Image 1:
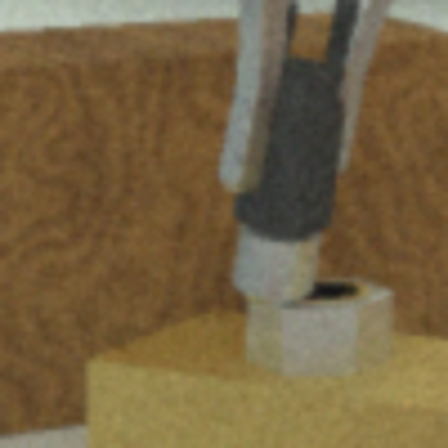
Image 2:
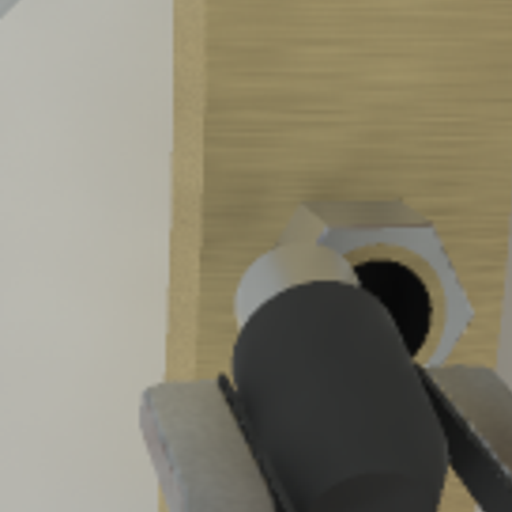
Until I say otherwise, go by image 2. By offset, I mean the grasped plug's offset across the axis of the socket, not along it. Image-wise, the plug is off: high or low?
High

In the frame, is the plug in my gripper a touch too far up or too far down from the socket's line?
up

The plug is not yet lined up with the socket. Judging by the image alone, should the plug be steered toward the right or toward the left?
Toward the right

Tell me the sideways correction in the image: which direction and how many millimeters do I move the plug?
Right, 9.6 mm

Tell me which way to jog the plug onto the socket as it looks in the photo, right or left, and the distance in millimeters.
Right, 9.6 millimeters

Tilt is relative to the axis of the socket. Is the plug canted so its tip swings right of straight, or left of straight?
Right

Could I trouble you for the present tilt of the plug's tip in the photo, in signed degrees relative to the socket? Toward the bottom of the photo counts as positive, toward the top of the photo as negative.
-10°
